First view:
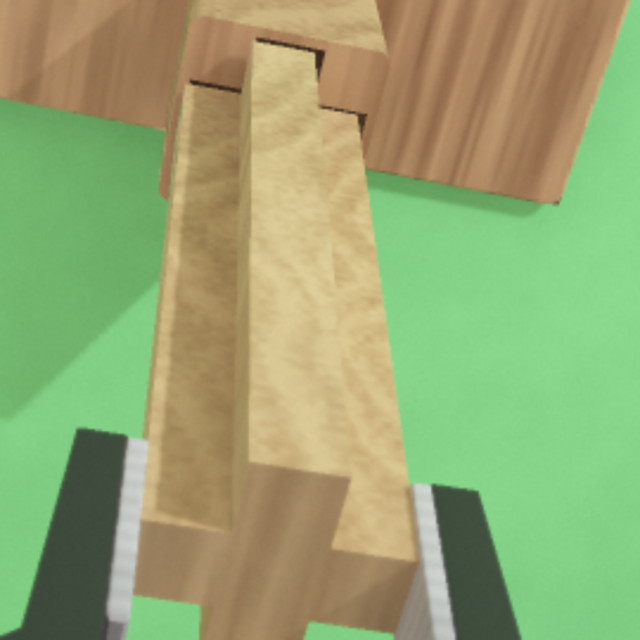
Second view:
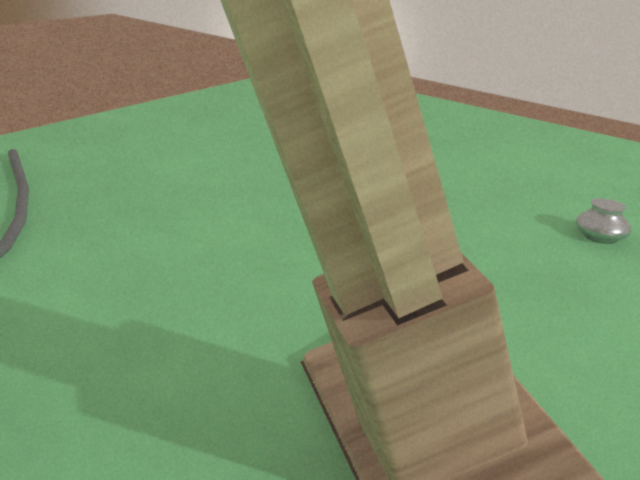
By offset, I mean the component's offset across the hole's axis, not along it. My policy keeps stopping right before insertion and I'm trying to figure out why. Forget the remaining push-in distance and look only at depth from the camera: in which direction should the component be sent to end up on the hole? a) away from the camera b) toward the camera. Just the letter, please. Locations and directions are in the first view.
a

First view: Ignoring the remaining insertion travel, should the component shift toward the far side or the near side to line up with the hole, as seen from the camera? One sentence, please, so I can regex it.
It should shift toward the far side.

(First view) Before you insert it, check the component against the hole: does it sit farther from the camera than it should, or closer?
Closer

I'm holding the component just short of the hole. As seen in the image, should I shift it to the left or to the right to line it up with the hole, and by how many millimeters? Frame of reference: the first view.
To the right, 1.1 mm

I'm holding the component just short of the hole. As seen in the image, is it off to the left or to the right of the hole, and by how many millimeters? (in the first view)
To the left, 1.1 mm

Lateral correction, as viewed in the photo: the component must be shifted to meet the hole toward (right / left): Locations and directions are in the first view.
Right

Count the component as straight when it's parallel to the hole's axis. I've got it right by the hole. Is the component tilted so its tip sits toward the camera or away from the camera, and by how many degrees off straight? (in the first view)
Tip toward the camera, 2.4°

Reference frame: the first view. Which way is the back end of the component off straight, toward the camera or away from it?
Away from the camera, by 2.4°.

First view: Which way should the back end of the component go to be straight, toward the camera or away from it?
Toward the camera, by 2.4°.
